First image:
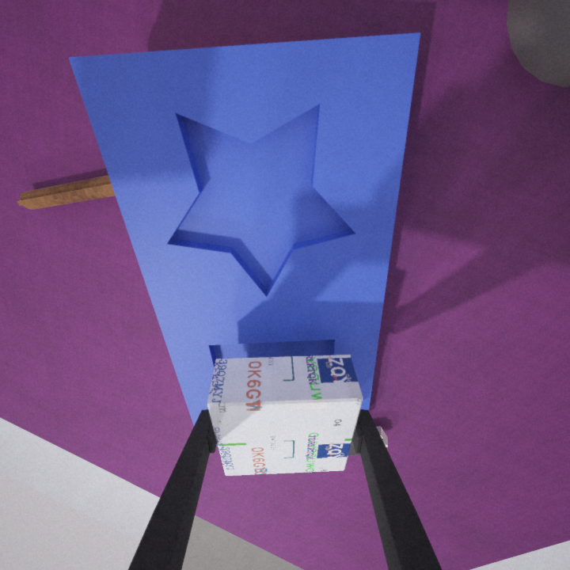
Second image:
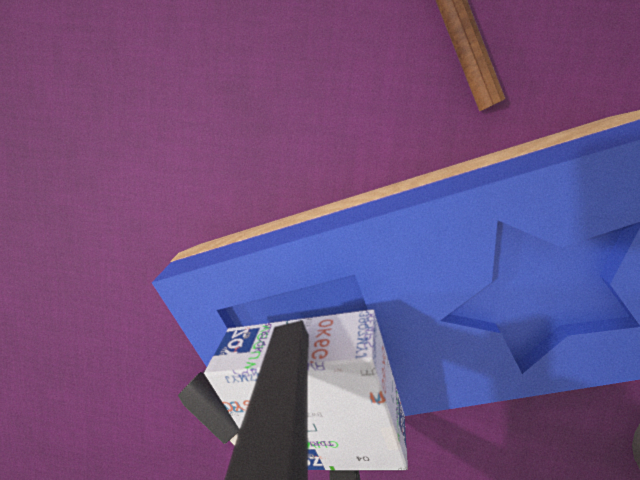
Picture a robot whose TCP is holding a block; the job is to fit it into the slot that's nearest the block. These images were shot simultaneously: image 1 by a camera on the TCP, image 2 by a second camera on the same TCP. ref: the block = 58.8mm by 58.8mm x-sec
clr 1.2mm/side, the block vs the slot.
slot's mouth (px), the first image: [275, 386]
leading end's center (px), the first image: [283, 395]
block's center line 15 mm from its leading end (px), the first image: [284, 425]
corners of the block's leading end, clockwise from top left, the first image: [218, 358], [347, 354], [334, 425], [231, 429]
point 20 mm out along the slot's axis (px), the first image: [274, 419]
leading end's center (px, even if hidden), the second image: [319, 372]
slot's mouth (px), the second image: [308, 348]
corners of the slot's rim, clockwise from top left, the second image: [216, 310], [354, 274], [395, 385], [273, 406]
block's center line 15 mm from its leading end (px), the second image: [313, 404]
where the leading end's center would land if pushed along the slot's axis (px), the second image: [321, 354]
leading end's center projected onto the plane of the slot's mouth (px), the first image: [283, 380]

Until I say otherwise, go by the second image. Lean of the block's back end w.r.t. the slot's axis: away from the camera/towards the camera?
away

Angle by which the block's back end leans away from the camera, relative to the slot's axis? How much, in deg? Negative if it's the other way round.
4

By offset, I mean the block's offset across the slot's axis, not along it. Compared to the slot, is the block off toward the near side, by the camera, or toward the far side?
Toward the far side, 2 mm.

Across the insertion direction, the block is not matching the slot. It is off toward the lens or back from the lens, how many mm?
Back from the lens, 2 mm.

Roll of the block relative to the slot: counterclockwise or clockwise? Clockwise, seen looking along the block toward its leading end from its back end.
clockwise

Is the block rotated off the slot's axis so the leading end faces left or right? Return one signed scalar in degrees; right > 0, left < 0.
3

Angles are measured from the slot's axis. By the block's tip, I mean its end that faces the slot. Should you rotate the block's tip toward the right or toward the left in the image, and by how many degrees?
Toward the left, 3°
